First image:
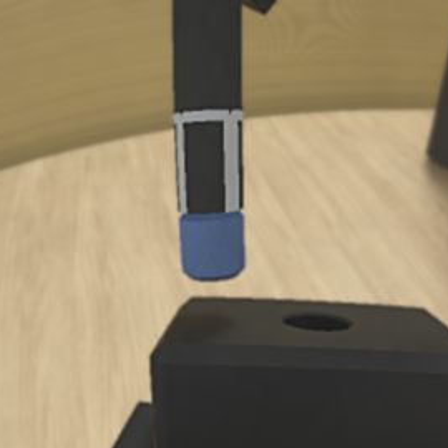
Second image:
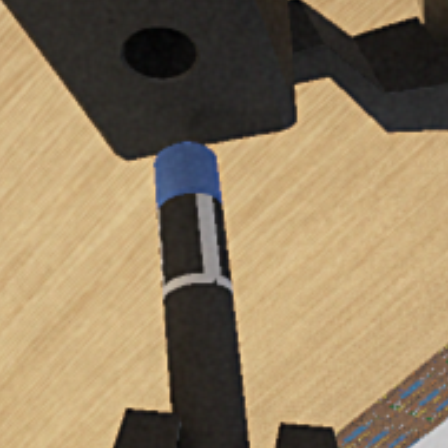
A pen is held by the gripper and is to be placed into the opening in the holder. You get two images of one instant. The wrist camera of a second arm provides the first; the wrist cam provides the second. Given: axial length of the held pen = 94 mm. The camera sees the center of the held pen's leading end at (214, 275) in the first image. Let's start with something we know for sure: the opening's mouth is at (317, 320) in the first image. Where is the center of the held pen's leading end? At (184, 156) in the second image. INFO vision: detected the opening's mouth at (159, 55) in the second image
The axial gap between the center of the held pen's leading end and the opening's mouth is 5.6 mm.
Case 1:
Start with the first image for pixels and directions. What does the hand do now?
Tilt the pen's rear end 3° right and 6° away from the camera, pivoting on its leading end. Move the pen 0.0147 m right and 0.0013 m toward the camera. Then guide it straight in.
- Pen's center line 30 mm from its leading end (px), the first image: (207, 58)
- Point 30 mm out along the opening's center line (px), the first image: (332, 105)
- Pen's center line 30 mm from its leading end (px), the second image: (203, 353)
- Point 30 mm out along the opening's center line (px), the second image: (143, 249)
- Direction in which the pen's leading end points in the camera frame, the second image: [-0.08, -0.95, 0.30]
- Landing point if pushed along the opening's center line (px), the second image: (186, 127)
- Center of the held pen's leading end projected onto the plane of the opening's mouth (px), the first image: (213, 314)
